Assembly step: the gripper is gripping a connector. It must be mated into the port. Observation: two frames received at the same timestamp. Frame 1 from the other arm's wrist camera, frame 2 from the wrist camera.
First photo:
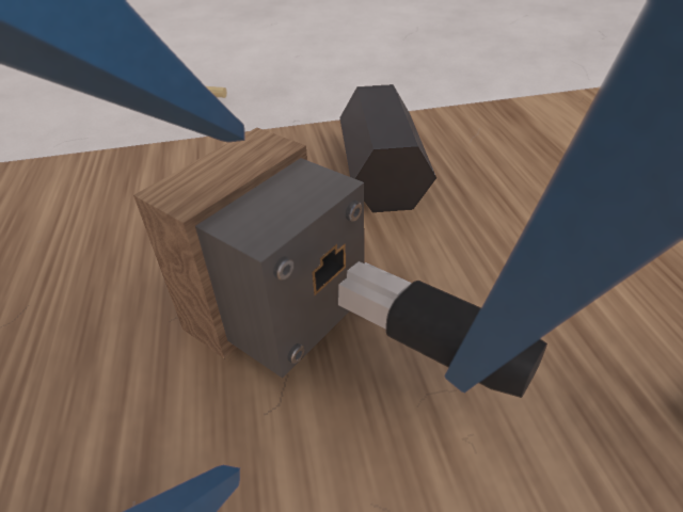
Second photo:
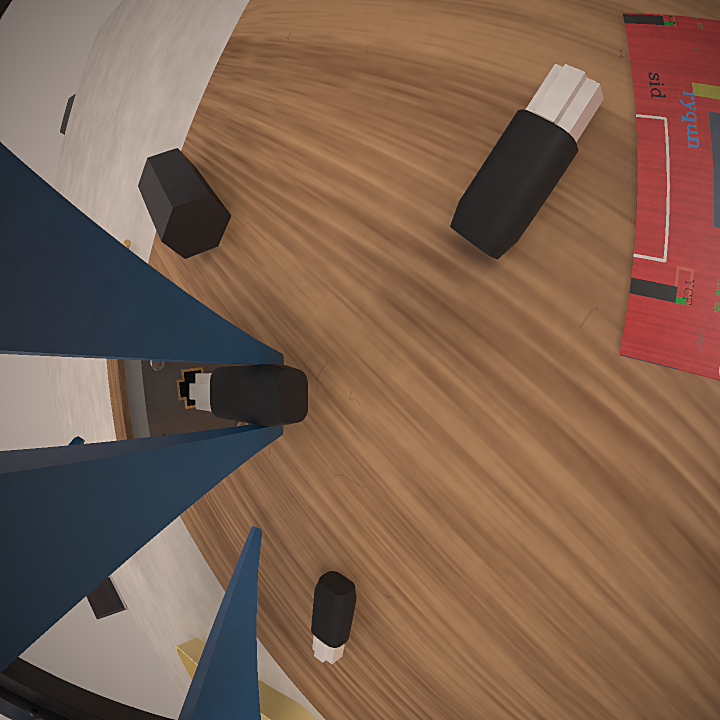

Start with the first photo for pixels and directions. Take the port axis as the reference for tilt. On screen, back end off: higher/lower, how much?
Higher, 1.5°
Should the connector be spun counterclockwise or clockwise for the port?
Counterclockwise
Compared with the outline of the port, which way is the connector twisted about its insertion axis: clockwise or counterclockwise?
It's twisted clockwise.
